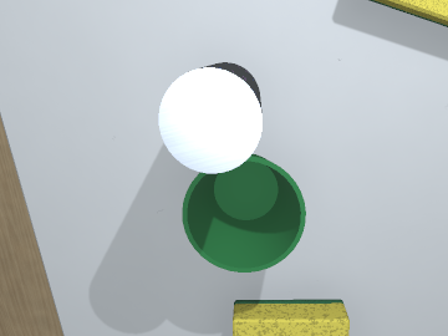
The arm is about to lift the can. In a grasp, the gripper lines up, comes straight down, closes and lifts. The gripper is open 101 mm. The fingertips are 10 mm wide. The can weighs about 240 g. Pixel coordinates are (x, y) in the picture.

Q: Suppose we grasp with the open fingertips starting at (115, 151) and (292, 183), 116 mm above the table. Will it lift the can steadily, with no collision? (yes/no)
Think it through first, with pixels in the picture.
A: Way in: clear.
The fingers overlap it by 18 mm from their tips.
They meet a corner or a slope.
That's too steep for friction to hold.
Answer: no
